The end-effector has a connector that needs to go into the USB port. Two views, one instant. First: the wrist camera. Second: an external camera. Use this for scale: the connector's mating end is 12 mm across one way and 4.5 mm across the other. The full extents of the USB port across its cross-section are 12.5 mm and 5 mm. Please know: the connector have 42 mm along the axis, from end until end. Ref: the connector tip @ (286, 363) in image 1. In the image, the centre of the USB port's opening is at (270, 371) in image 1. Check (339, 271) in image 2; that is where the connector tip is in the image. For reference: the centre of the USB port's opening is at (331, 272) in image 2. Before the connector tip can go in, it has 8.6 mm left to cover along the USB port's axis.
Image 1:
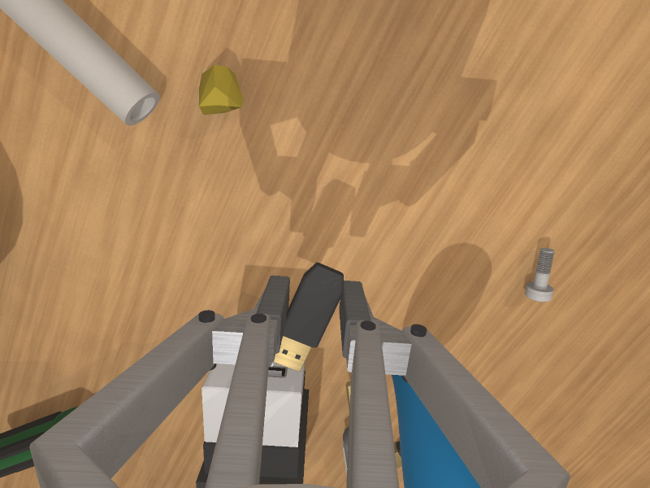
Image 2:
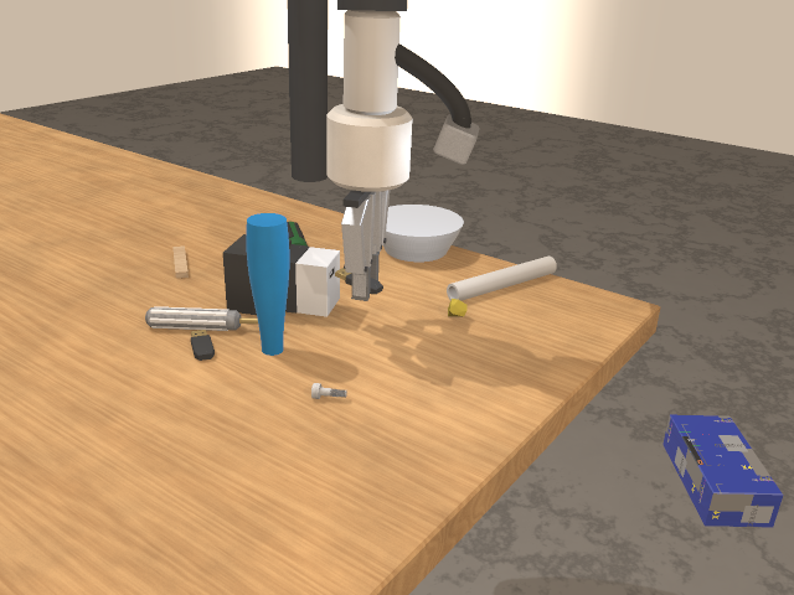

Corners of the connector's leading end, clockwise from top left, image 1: (272, 355), (300, 366), (300, 372), (271, 361)
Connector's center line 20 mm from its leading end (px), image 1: (306, 319)
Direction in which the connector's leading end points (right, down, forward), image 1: [-0.41, 0.90, 0.17]
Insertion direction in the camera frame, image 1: [-0.08, 0.94, 0.33]
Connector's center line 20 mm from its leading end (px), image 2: (358, 280)
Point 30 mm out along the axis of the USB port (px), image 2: (365, 277)
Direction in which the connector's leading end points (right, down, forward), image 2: [-0.83, -0.38, 0.41]
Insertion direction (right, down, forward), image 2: [-0.97, -0.13, 0.19]
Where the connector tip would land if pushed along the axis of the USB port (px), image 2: (329, 270)
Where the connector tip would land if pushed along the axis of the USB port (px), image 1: (285, 381)
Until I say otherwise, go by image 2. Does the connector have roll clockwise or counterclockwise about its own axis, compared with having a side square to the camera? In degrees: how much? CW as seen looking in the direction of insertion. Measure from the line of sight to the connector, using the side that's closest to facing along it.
Unclear from this view: probably between 12° counterclockwise and 53° counterclockwise. A closer look or another angle would help.
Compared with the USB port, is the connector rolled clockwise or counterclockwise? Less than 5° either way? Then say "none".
none
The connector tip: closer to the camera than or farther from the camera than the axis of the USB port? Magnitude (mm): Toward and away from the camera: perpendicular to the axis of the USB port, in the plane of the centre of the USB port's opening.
9 mm closer
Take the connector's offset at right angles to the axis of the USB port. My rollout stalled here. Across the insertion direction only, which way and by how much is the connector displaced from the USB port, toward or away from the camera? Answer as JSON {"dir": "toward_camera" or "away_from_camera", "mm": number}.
{"dir": "toward_camera", "mm": 9}
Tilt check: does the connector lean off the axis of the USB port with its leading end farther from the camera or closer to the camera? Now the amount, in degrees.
15° farther
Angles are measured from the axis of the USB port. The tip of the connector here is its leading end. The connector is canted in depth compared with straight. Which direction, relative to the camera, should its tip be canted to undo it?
Toward the camera
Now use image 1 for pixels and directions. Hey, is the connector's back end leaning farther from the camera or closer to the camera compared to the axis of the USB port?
Farther
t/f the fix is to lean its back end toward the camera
true
